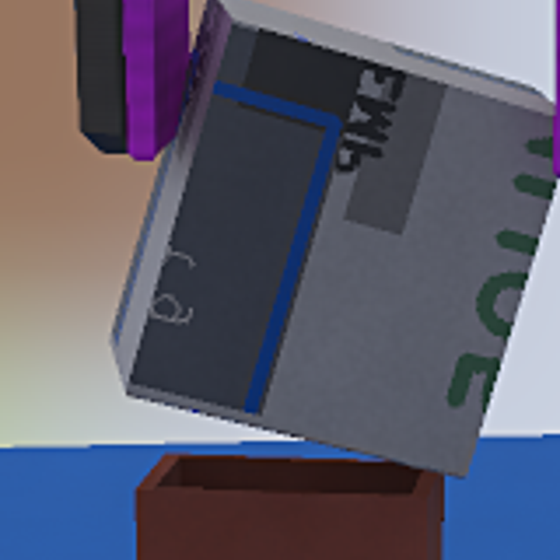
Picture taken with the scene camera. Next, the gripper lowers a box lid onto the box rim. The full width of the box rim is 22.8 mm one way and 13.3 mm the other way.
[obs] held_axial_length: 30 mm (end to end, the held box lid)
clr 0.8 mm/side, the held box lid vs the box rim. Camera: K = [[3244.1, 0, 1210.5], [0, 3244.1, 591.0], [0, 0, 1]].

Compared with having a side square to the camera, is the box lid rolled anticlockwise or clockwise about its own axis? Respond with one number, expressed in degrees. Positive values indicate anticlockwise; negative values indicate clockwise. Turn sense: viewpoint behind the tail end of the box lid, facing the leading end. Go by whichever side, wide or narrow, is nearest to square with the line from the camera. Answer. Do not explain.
10
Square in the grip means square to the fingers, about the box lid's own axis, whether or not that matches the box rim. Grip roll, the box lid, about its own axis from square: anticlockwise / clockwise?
anticlockwise
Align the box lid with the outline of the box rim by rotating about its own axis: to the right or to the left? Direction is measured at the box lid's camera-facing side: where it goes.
left
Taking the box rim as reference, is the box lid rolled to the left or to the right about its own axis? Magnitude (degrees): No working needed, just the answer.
right, 15°
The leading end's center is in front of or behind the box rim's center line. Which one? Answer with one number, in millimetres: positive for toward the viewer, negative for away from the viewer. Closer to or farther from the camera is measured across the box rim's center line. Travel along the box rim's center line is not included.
2.7
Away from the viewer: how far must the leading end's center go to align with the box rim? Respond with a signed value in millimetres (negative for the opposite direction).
2.7
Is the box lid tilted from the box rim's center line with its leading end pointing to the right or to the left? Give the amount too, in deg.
left, 16°
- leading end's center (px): [285, 411]
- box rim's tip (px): [293, 475]
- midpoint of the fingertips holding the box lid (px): [369, 151]
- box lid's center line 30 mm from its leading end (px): [391, 57]
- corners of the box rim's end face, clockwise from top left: [165, 453], [443, 462], [427, 498], [134, 489]
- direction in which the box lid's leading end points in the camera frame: [-0.33, 0.93, 0.18]
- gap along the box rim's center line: 5.9 mm
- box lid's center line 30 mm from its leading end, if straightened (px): [281, 38]
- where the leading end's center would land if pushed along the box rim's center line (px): [286, 482]
